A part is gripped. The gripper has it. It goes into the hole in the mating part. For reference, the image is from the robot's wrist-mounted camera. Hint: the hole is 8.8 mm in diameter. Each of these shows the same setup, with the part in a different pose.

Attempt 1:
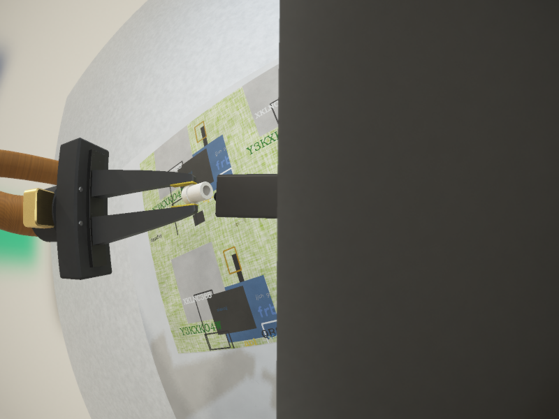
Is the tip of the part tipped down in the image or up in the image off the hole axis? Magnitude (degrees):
Up, 9°

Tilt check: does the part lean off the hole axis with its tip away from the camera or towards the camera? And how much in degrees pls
Away, 5°

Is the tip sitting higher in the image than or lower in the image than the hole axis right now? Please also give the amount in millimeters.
Lower, 7 mm

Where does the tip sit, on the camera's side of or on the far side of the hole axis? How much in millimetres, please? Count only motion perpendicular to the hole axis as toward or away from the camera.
0 mm

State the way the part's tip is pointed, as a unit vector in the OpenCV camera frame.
[-0.82, -0.02, 0.57]

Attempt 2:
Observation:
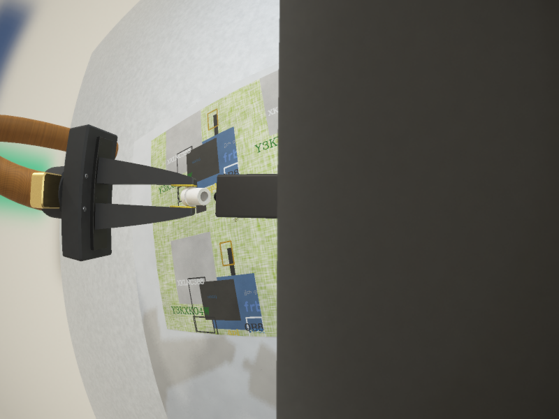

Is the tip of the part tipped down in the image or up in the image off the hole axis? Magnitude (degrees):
0°

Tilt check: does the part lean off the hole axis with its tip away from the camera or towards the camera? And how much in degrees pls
0°

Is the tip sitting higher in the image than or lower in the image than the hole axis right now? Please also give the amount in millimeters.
0 mm

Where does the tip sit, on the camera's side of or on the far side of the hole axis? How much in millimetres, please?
0 mm

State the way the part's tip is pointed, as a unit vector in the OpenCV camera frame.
[-0.82, -0.02, 0.57]

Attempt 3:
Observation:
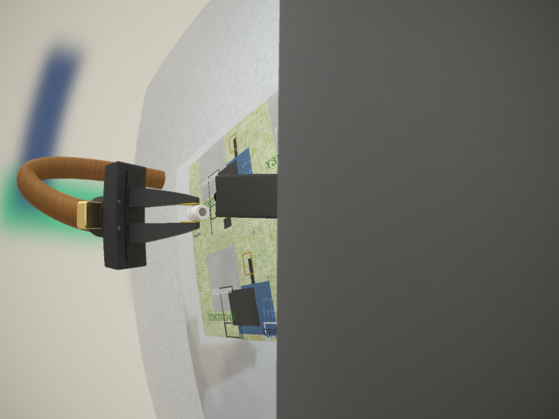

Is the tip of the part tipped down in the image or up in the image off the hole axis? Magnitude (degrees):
Up, 8°

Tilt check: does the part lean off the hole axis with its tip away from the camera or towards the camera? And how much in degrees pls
Towards, 15°

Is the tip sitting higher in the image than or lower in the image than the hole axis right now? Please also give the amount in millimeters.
Higher, 11 mm

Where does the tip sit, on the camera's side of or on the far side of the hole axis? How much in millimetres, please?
Camera's side, 7 mm

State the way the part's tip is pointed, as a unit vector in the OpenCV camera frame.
[-0.82, -0.02, 0.57]

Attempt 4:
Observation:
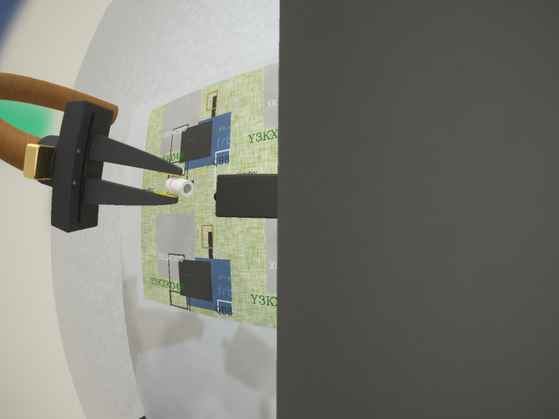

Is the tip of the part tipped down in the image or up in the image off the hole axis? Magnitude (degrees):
Down, 10°

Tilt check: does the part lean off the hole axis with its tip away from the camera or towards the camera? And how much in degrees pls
Away, 3°

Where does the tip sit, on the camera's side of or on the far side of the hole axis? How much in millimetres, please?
Far side, 7 mm

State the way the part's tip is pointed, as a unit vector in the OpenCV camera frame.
[-0.82, -0.02, 0.57]

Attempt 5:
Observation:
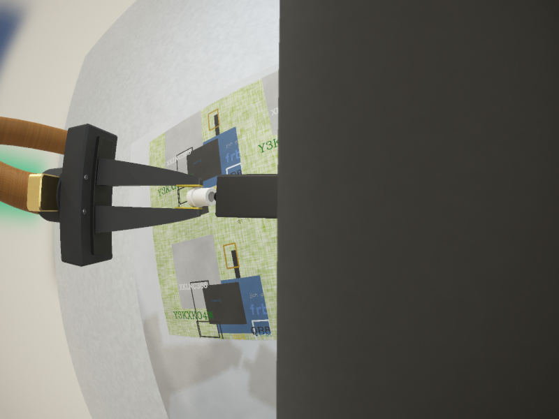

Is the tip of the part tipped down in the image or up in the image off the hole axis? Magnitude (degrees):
Up, 1°

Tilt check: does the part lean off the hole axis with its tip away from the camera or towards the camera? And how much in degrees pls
Away, 1°

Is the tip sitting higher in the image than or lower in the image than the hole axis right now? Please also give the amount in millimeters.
0 mm

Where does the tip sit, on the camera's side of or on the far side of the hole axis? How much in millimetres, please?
0 mm

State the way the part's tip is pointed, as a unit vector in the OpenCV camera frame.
[-0.82, -0.02, 0.57]

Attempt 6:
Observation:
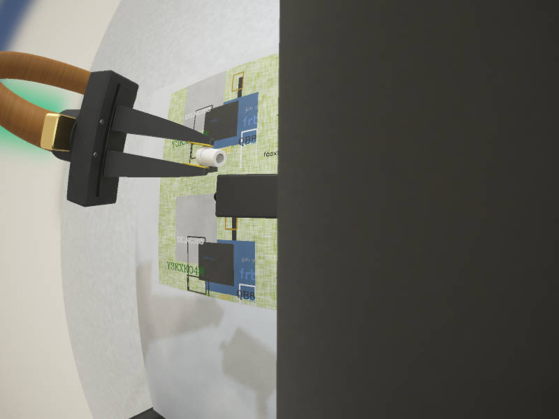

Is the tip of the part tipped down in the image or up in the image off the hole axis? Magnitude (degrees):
Down, 12°

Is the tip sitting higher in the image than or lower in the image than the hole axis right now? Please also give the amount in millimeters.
Lower, 31 mm

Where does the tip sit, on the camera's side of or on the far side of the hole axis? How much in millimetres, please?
Camera's side, 1 mm

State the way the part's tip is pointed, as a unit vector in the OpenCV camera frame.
[-0.82, -0.02, 0.57]

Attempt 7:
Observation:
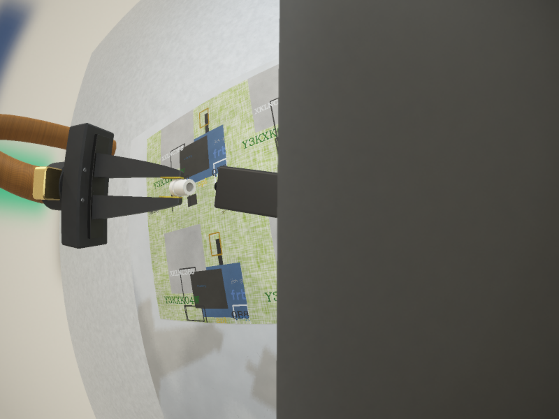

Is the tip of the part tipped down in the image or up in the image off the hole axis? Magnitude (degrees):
Up, 7°

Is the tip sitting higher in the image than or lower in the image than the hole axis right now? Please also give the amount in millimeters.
0 mm

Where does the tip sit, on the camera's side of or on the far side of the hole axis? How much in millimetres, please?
Camera's side, 3 mm

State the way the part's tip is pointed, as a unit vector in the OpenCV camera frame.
[-0.82, -0.13, 0.56]

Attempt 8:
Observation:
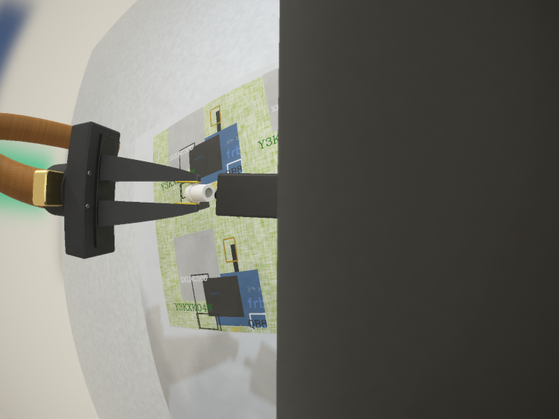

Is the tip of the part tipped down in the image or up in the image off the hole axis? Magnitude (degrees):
Up, 1°

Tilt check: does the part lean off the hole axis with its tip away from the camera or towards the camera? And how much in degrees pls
0°

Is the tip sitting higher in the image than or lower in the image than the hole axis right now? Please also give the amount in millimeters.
Lower, 2 mm

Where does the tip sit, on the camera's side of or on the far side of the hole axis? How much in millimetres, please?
Camera's side, 2 mm

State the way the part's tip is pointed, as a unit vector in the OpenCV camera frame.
[-0.82, -0.04, 0.57]
